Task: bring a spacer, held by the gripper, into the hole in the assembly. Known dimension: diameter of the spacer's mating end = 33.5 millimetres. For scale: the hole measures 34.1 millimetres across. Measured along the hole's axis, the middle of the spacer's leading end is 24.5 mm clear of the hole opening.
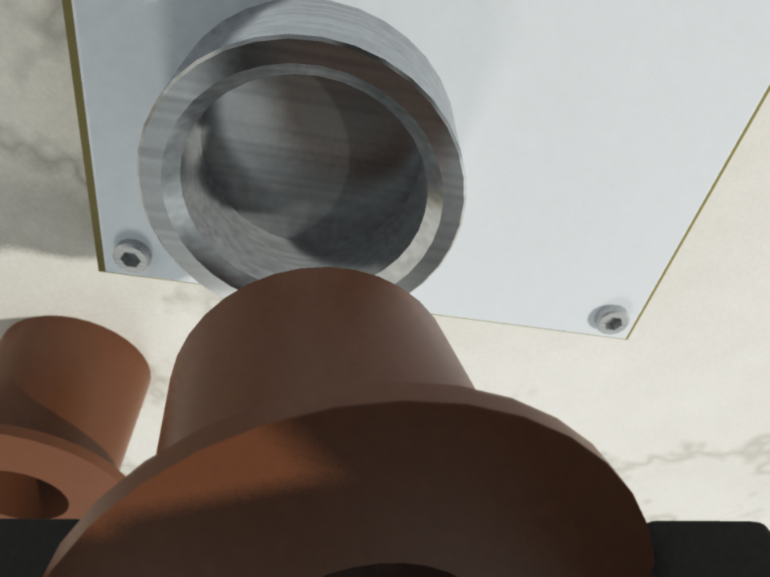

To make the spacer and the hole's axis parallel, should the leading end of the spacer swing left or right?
Right

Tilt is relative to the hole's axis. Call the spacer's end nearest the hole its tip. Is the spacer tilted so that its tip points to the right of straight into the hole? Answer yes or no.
no

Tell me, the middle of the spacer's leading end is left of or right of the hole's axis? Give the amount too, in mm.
5.0 mm right

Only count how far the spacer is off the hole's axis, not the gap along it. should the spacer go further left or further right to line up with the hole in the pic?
further left

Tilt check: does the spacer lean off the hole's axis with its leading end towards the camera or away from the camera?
Away

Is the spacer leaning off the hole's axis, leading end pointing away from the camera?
Yes

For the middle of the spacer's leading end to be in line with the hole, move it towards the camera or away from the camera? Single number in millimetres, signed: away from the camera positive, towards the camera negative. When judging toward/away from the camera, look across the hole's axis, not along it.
-11.0

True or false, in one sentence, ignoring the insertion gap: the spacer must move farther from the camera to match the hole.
False, it must not move farther from the camera.
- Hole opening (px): (303, 202)
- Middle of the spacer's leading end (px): (317, 396)
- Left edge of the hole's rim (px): (176, 183)
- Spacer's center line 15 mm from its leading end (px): (333, 485)
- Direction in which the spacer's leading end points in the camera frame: [-0.20, -0.42, 0.88]
